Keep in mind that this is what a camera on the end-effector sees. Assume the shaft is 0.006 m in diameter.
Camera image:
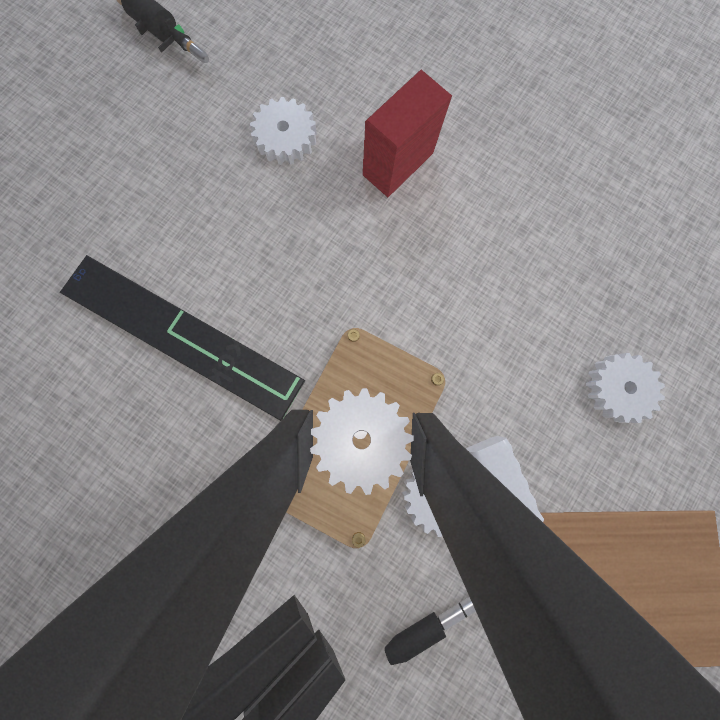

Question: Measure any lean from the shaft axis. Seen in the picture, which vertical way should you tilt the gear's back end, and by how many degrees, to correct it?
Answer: Down, 7°
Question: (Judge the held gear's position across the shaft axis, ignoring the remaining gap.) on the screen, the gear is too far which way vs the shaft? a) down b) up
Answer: a
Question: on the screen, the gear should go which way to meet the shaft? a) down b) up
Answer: b
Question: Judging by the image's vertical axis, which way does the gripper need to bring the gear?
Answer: Up
